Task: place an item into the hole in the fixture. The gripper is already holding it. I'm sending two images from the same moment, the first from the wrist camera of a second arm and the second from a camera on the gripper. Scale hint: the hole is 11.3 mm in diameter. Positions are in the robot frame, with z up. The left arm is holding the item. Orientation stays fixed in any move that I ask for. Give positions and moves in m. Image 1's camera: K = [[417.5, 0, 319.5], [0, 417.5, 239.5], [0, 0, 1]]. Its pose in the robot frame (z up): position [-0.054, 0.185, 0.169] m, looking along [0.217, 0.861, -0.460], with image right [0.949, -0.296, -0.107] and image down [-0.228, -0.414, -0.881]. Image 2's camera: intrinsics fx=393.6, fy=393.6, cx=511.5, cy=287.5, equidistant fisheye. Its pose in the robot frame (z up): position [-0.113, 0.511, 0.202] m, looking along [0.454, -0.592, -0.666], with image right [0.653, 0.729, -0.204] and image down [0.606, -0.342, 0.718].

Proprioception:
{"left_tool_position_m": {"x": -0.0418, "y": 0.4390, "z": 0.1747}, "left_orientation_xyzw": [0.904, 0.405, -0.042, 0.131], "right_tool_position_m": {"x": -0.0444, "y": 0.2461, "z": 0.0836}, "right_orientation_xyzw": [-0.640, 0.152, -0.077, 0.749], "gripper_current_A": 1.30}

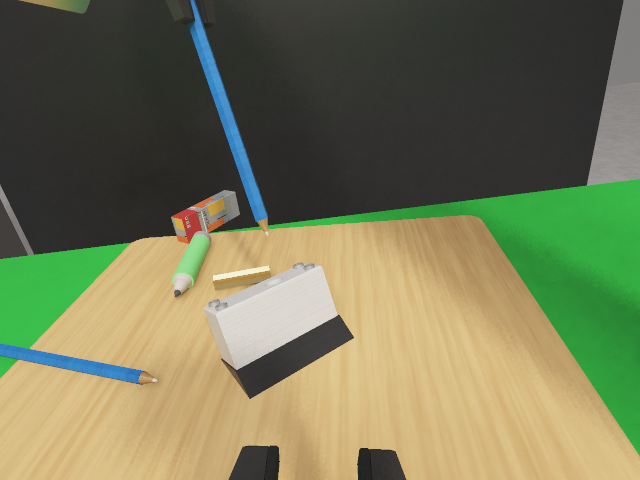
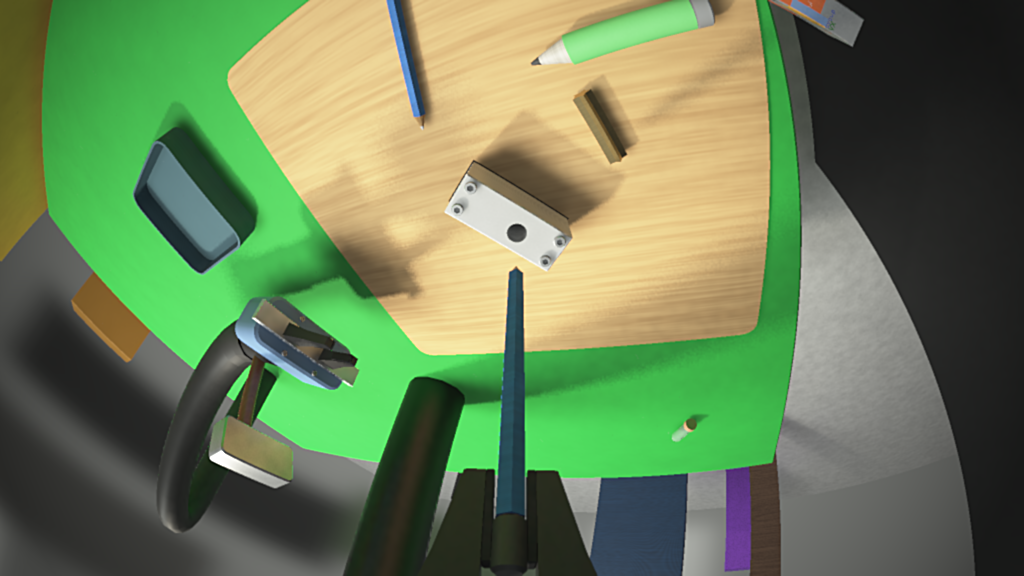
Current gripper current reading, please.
1.30 A
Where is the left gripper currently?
{"x": -0.0418, "y": 0.4390, "z": 0.1747}
